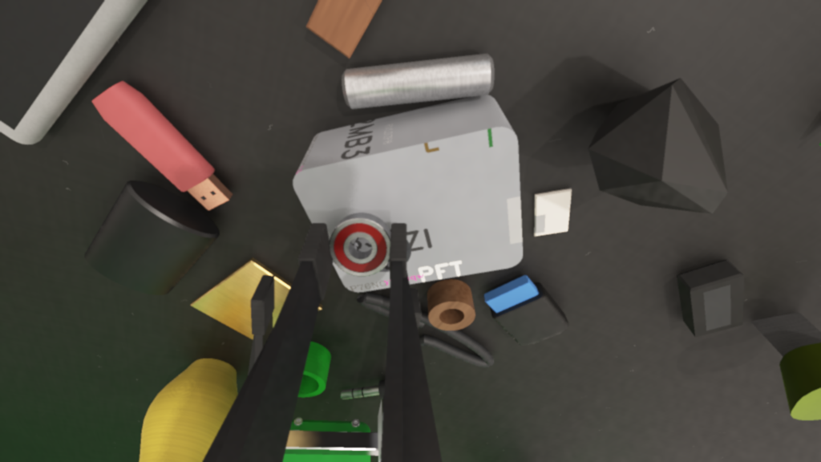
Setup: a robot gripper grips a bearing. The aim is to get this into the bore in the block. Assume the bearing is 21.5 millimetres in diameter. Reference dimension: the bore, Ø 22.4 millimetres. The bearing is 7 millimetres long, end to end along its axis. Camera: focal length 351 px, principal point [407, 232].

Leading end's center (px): [362, 241]
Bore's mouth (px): [382, 251]
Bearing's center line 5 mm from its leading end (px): [361, 246]
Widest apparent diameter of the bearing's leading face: 60 px
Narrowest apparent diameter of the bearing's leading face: 55 px
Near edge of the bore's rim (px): [385, 228]
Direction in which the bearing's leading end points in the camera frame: [0.00, -0.33, 0.94]
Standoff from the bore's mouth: 3.8 mm
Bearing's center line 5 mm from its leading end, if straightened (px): [361, 250]
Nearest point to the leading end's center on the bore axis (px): [381, 258]
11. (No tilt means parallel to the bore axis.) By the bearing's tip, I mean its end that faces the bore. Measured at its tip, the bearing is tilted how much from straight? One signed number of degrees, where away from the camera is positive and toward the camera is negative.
+19°
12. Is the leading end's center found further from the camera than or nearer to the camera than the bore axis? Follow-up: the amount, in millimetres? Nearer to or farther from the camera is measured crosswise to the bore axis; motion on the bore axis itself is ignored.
Nearer, 7.2 mm
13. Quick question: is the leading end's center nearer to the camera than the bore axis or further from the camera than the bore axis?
Nearer
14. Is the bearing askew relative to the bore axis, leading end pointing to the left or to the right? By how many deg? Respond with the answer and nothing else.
Right, 3 deg
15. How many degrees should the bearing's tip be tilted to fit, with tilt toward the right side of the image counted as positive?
-3°
